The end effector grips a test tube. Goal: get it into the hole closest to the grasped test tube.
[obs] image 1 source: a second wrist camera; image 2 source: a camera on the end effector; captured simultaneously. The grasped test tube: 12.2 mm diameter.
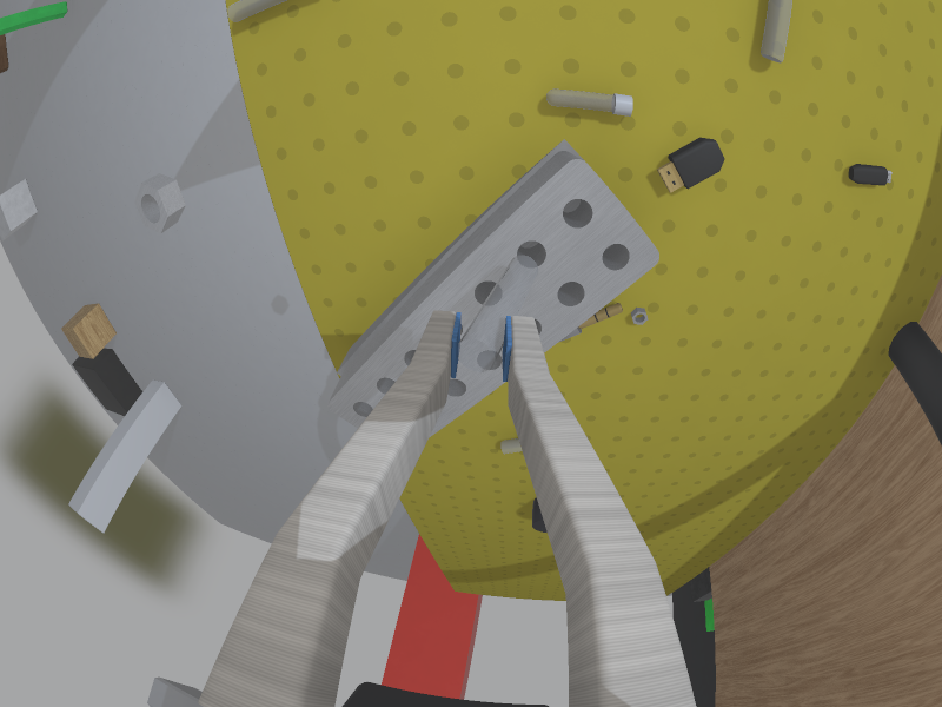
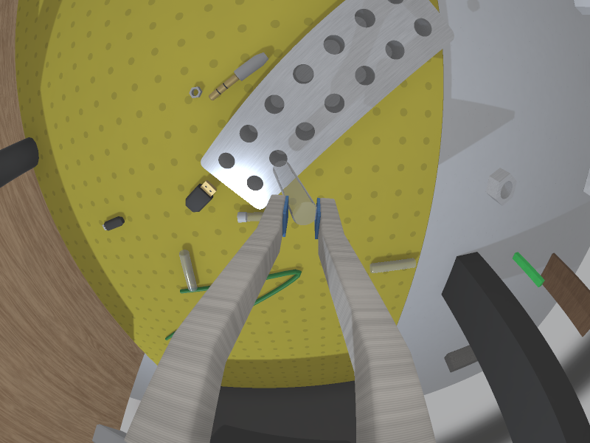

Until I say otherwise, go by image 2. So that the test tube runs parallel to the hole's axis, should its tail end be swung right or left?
left
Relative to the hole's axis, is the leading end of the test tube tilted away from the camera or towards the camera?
away
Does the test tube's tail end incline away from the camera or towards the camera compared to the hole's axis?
towards
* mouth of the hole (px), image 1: (531, 254)
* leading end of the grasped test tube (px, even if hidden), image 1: (524, 267)
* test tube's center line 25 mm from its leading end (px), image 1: (508, 296)
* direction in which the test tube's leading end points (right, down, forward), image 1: [0.35, -0.59, 0.73]
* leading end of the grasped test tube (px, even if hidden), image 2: (281, 168)
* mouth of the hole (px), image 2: (278, 158)
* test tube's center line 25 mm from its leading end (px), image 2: (289, 183)
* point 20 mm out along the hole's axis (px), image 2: (274, 169)
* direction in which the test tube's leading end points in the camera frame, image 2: [-0.23, -0.51, 0.83]
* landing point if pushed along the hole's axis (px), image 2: (284, 159)
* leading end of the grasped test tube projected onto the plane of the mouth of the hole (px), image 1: (521, 252)
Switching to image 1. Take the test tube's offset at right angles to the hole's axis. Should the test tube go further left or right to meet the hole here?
right
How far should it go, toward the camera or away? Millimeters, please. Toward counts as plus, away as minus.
-1.7 mm
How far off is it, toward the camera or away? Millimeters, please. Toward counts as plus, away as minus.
+1.7 mm
